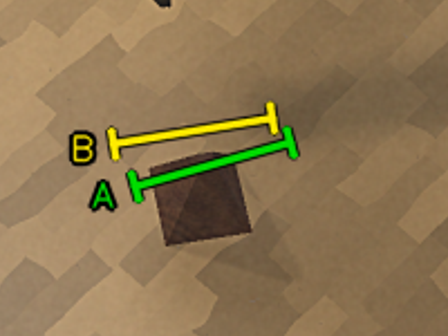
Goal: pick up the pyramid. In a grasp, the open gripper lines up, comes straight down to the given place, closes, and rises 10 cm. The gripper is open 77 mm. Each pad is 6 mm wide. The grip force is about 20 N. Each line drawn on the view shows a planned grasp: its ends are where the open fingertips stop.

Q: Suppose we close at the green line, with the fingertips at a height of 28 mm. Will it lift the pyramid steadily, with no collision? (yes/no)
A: yes
